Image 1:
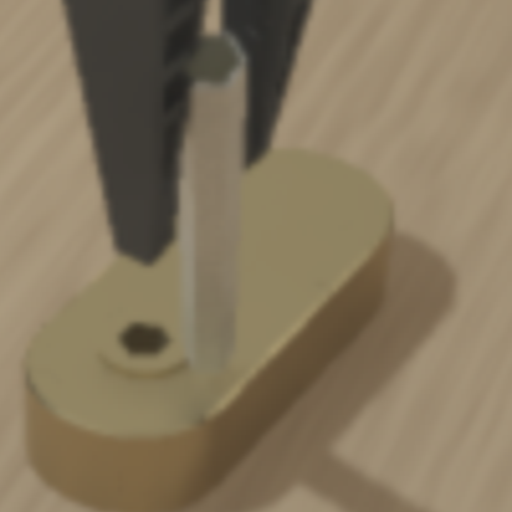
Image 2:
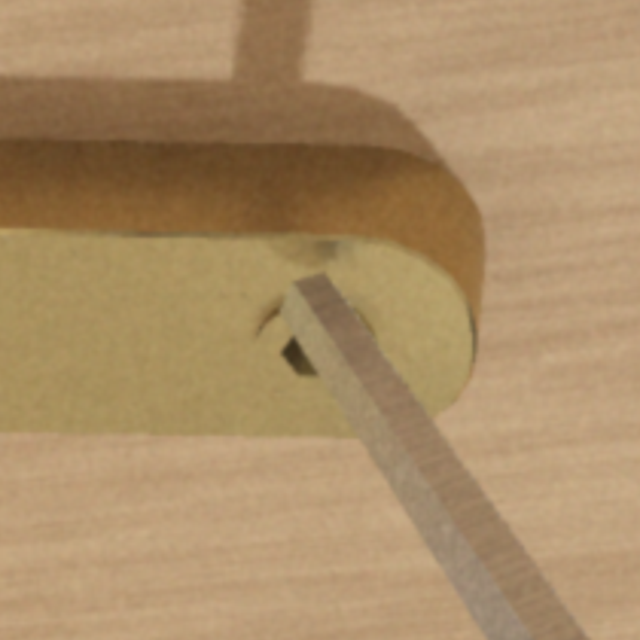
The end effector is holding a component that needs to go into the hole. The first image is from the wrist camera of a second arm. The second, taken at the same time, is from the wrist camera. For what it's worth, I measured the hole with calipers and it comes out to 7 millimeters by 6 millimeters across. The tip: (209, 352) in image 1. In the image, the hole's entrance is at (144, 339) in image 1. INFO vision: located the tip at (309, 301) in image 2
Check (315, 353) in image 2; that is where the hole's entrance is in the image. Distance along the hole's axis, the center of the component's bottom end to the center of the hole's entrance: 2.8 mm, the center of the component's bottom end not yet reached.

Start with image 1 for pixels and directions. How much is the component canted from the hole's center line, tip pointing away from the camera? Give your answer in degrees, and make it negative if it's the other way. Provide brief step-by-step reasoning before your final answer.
If it were straight, the component would be seen about 49° from end-on
It's seen about 18° from end-on
Its rear end leans 49 - 18 = 31° toward the camera, so its tip points away from the camera
Final answer: 31
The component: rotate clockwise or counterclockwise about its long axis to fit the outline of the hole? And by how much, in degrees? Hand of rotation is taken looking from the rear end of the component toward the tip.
Clockwise, 1°
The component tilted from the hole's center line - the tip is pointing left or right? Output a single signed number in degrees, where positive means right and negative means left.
1
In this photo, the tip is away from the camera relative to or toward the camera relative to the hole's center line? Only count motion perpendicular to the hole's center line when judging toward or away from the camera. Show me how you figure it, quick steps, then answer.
Image 1: tip at (209, 352), hole at (144, 339)
Image 2: tip at (309, 301), hole at (315, 353)
Let g be the gap along the axis, d the offset away from image 1's camera, and s the offset to the right in image 1
s ≈ 7.8 mm
In image 1 it looks -1.4 mm out along the axis: 0.76 g + 0.65 d - 0.01 s = -1.4
In image 2 it looks -1.5 mm across the axis (right is positive): -0.73 d - 0.68 s = -1.5
Solving: g = 2.7 mm, d = -5.2 mm
Final answer: Toward
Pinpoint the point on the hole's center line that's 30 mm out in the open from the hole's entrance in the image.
(150, 140)
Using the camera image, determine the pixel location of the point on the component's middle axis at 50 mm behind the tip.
(210, 198)
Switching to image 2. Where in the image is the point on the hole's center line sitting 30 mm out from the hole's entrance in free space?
(256, 634)
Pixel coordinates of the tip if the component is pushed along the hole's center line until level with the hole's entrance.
(314, 279)
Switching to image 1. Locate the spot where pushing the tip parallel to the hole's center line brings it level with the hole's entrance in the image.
(208, 370)
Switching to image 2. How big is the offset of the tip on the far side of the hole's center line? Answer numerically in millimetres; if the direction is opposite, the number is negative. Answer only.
-9.3
